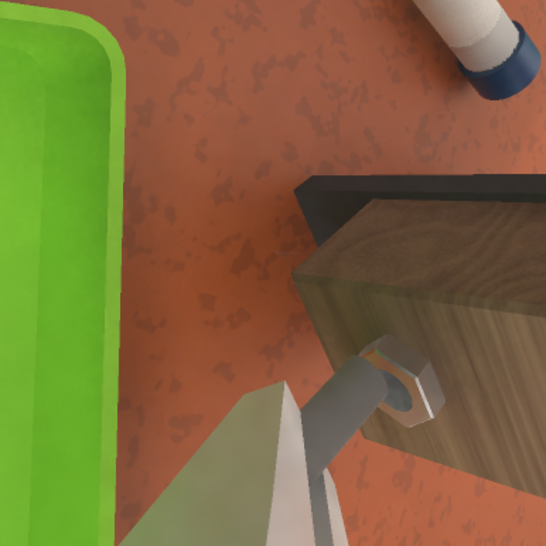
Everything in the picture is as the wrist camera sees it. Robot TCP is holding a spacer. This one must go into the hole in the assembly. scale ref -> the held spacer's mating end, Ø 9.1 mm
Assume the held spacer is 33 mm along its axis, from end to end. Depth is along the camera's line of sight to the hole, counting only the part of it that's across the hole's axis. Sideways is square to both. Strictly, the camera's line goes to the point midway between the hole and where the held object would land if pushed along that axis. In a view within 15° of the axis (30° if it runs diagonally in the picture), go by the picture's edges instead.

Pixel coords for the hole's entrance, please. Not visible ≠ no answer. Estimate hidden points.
(390,390)

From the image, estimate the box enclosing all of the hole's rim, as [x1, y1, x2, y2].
[369, 369, 412, 411]

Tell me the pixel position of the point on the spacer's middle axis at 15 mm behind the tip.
(307,443)

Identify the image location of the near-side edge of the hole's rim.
(399,380)

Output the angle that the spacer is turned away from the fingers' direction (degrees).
42°

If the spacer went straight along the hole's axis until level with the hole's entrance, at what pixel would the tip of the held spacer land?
(382,359)

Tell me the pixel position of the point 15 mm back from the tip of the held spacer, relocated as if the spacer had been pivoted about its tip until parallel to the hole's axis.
(310,445)

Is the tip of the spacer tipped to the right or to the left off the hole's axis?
right

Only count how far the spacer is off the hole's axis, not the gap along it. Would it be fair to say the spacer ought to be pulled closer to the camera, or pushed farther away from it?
pushed
